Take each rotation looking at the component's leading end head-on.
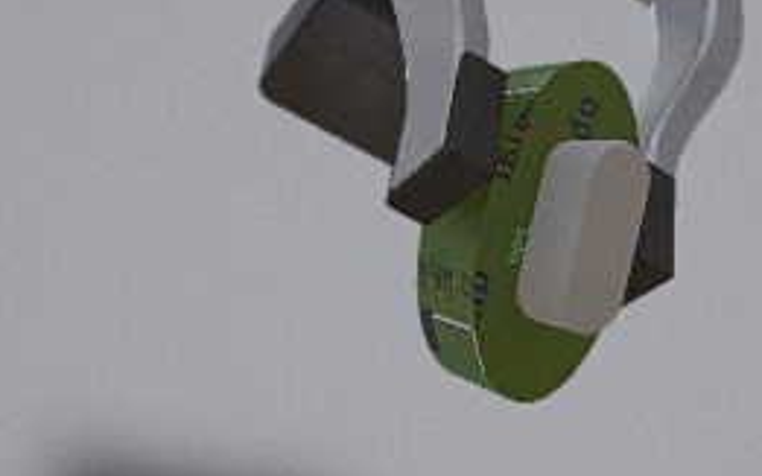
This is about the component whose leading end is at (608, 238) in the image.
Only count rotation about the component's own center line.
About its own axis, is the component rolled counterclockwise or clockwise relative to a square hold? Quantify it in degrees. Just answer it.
Counterclockwise, 13°
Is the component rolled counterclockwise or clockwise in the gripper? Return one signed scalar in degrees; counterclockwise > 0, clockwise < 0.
+13
